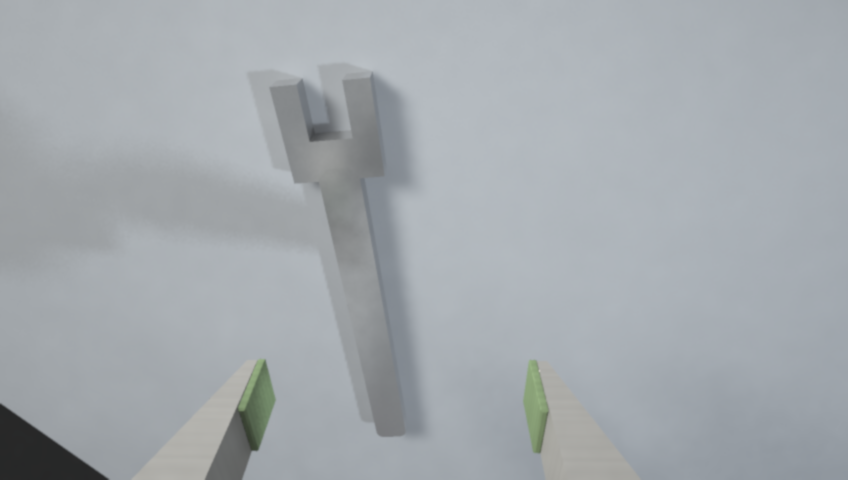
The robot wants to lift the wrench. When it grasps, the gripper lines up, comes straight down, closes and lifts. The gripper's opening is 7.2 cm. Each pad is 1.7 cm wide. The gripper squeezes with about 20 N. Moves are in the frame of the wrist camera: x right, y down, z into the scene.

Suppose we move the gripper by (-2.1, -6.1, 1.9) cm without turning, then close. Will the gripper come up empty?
Yes

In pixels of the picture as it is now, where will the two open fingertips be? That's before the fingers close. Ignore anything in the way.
(225, 173) and (448, 172)

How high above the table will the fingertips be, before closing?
1.3 cm
